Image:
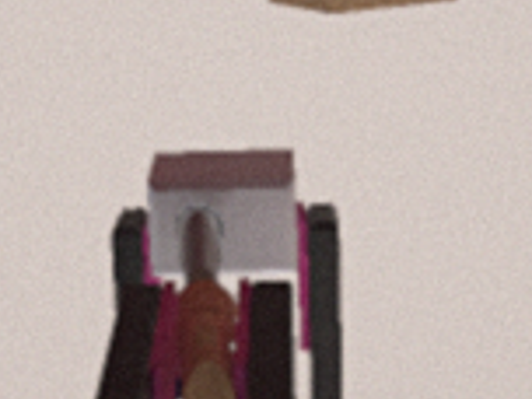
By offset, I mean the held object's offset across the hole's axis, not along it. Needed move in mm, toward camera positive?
-1 mm
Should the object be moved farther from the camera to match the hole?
Yes
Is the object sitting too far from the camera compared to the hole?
No
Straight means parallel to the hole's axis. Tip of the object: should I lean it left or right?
Right.
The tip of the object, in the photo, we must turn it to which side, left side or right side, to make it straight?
right
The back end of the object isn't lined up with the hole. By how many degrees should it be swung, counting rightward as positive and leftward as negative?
-5°
